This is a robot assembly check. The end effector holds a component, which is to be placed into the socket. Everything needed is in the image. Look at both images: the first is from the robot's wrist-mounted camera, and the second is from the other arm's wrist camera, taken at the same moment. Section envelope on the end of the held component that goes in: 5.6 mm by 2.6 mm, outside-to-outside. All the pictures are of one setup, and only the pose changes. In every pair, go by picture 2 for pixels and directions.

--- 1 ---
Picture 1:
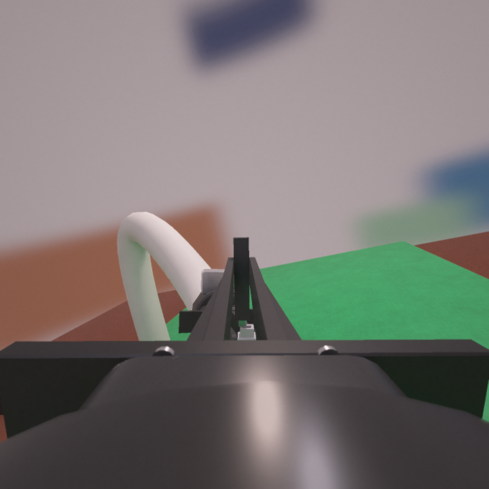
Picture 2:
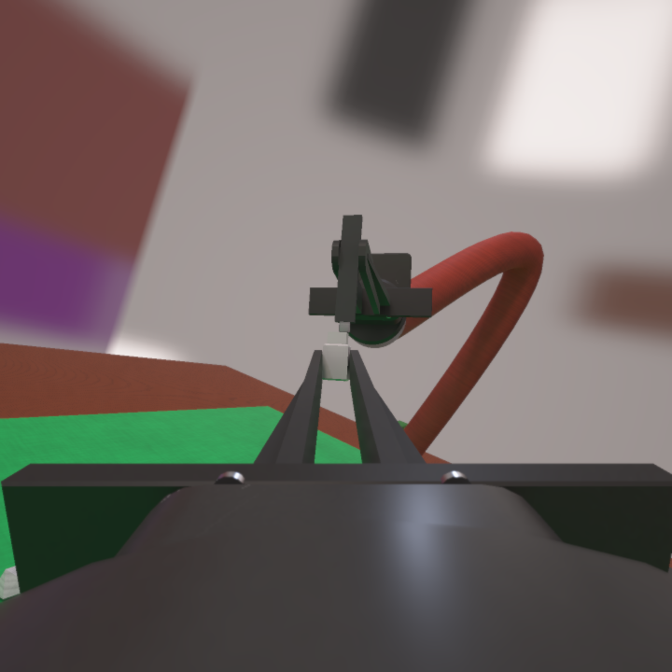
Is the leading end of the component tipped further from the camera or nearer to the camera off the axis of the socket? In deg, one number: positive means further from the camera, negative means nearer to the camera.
-2
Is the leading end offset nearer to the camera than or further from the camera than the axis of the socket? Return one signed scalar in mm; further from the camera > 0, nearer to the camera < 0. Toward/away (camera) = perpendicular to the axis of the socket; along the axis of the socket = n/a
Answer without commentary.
-0.4
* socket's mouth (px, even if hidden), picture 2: [338, 332]
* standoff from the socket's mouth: 0.5 mm

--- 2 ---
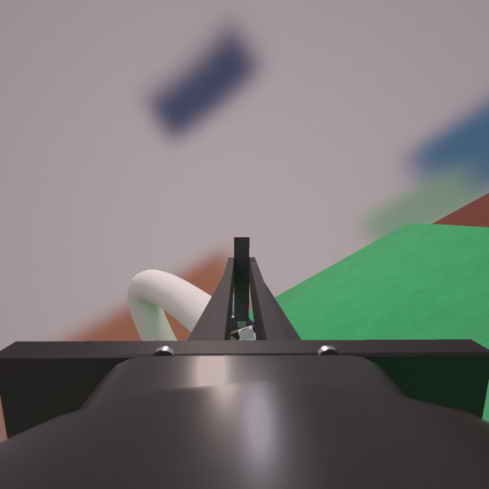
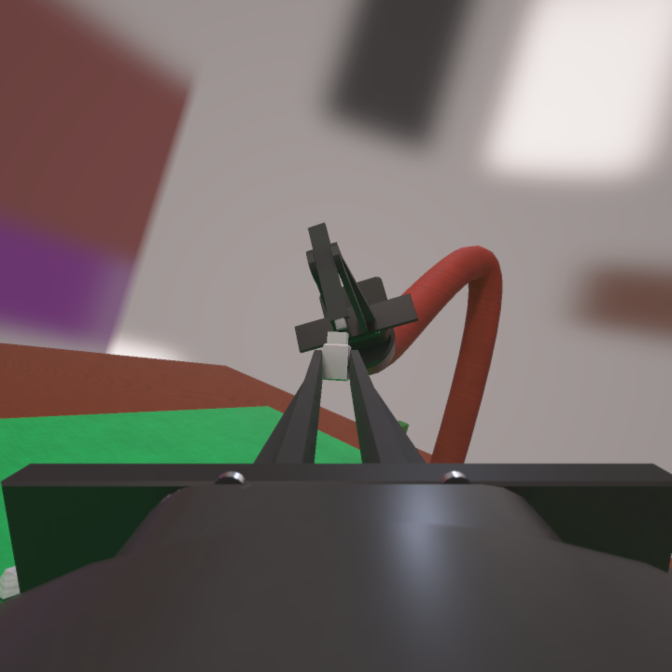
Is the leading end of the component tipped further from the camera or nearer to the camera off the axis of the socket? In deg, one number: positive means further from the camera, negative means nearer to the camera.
-12
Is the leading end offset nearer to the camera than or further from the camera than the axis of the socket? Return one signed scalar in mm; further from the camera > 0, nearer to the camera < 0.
-1.2
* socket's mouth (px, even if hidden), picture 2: [338, 332]
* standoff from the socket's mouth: 2.1 mm

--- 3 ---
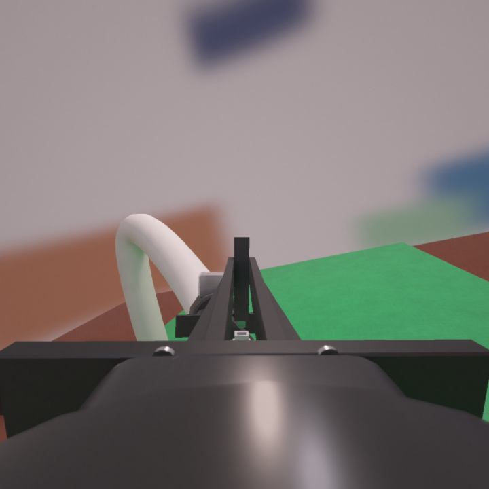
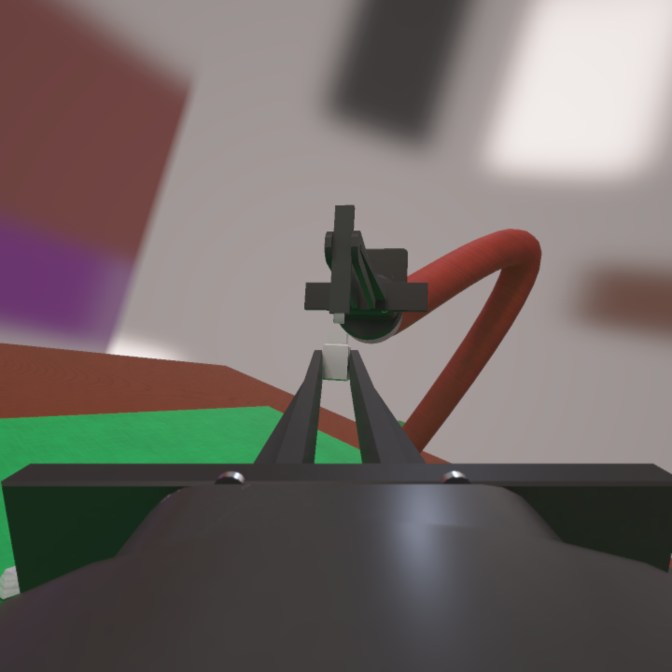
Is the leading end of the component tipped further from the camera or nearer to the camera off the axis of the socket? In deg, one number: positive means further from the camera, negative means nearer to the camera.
0
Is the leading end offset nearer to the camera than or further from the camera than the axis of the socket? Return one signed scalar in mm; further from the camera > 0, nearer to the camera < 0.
0.0
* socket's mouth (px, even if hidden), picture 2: [338, 332]
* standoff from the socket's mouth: 4.9 mm

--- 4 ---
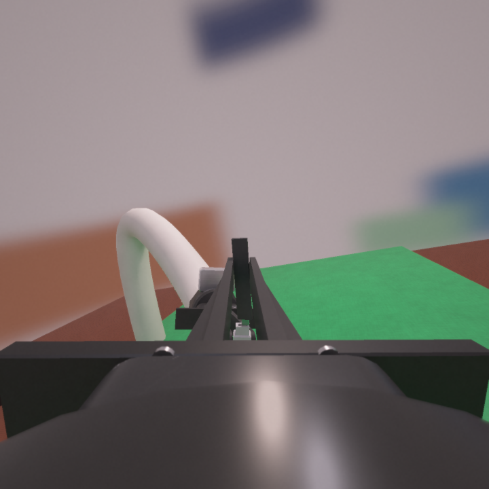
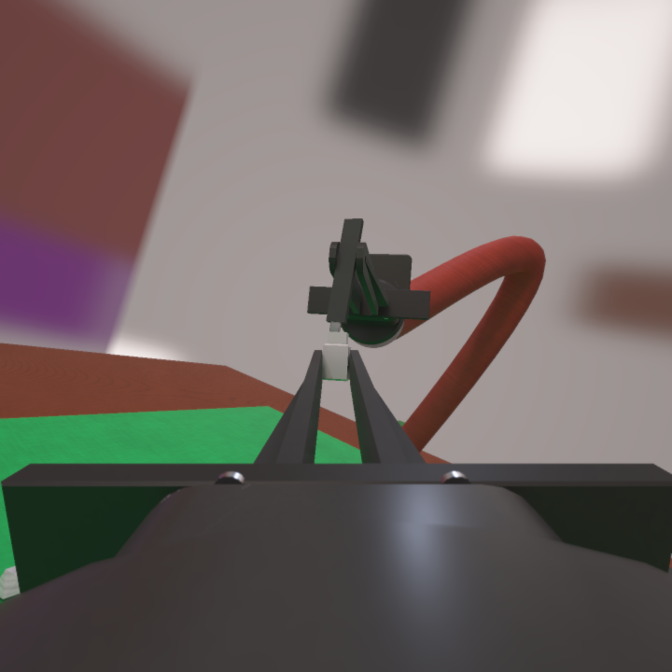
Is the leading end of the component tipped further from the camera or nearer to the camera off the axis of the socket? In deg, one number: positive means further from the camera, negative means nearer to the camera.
-3
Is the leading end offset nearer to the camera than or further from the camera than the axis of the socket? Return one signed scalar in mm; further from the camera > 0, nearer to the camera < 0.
+1.1
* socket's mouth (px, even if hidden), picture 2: [338, 332]
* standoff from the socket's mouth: 0.4 mm

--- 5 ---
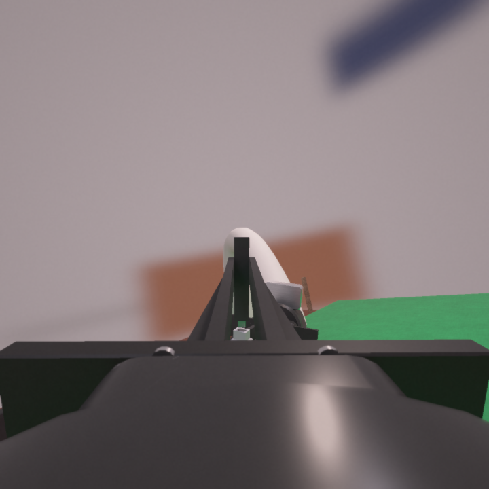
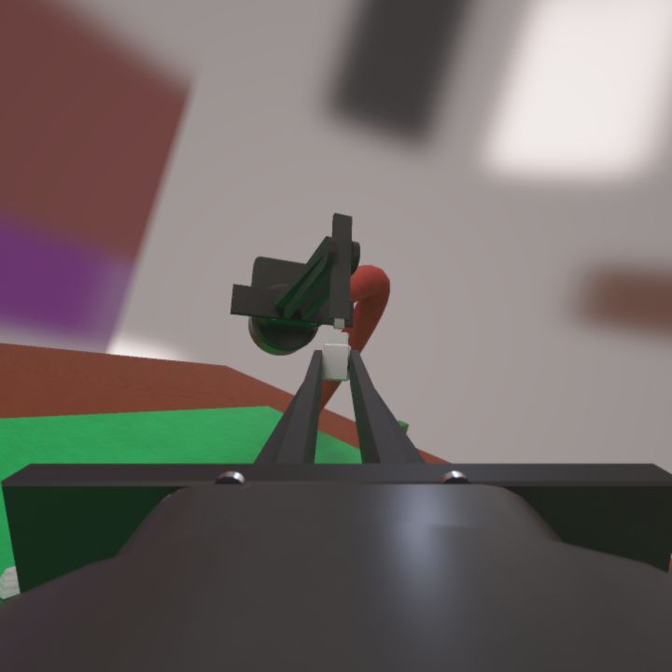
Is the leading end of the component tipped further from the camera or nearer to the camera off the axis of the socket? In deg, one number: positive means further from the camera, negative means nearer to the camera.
-5
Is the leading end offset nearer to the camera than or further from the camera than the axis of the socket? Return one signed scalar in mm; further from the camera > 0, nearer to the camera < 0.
-0.3
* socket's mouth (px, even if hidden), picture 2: [338, 332]
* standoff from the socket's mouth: 2.1 mm
